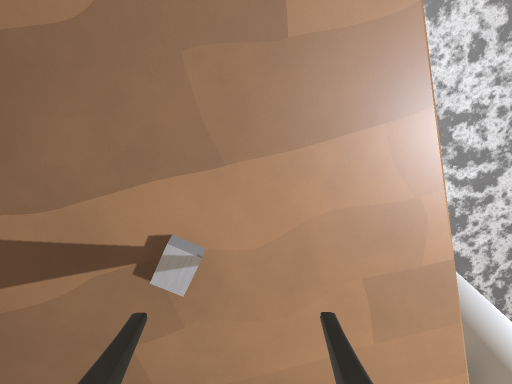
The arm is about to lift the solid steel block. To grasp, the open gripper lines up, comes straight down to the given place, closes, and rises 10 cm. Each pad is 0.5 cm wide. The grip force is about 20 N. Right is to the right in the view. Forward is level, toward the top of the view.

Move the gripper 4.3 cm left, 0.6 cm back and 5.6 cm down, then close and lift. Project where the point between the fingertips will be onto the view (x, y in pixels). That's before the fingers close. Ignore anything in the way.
(168, 259)

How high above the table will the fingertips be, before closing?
0.8 cm

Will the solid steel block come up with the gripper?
Yes.

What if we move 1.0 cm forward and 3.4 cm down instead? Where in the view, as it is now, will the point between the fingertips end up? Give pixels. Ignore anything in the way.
(237, 255)

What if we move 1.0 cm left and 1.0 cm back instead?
(210, 334)

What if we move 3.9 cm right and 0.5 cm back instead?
(323, 324)
